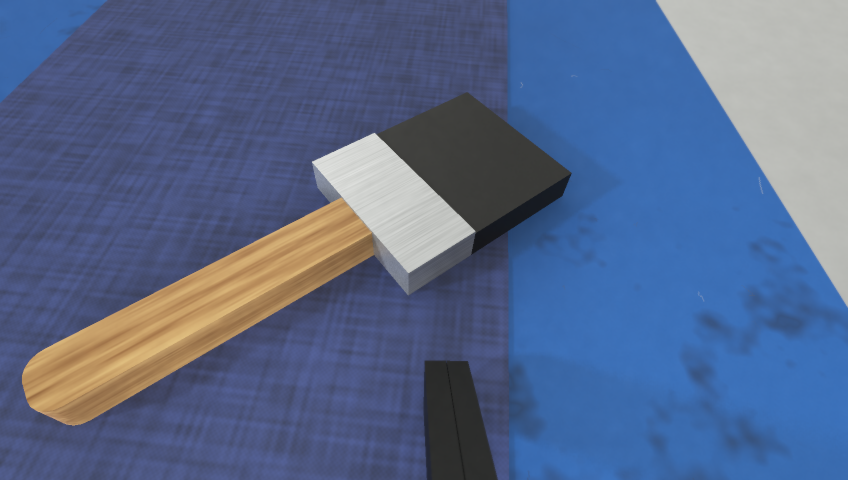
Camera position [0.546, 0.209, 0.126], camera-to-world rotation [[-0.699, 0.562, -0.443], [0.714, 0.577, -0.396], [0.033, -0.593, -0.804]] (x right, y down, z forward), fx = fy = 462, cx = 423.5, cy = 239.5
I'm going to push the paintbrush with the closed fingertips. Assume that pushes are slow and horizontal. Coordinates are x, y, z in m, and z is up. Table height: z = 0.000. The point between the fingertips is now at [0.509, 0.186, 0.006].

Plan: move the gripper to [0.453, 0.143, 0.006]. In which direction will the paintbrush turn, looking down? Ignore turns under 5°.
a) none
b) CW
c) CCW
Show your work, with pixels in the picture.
The push goes from [445, 382] to [462, 188].
In the picture, it goes mostly up.
The center of mass is at [374, 216].
The push's line passes right of the center of mass.
Pushing up, right of the center of mass, turns it counterclockwise.
Answer: c
